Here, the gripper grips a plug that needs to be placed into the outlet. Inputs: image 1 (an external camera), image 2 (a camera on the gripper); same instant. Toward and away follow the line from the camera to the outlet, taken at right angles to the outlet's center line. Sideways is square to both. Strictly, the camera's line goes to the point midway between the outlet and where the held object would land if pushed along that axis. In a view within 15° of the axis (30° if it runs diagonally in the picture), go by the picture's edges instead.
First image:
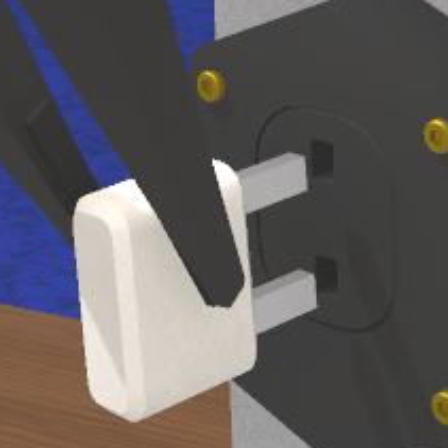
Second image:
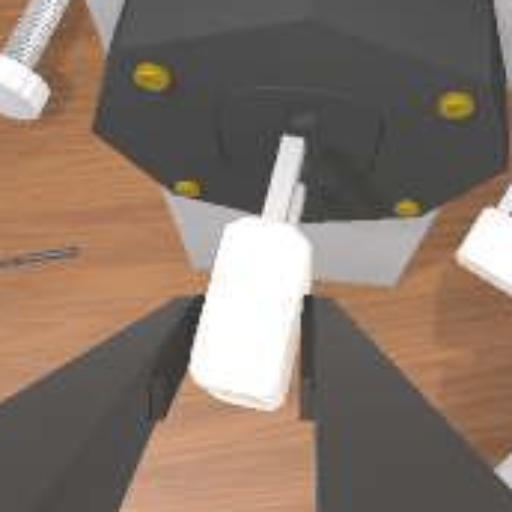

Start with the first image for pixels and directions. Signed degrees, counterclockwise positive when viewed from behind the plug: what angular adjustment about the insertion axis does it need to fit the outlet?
-2

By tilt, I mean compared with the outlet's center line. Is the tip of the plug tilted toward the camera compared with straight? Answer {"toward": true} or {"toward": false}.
{"toward": true}

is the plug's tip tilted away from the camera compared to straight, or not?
no

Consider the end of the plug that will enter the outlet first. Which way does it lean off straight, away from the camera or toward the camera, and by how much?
Toward the camera, 8°

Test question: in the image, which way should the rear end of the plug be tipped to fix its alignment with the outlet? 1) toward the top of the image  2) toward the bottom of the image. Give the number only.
2

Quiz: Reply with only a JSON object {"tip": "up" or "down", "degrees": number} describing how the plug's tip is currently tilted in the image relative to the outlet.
{"tip": "down", "degrees": 3}

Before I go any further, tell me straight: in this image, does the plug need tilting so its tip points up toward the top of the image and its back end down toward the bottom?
Yes
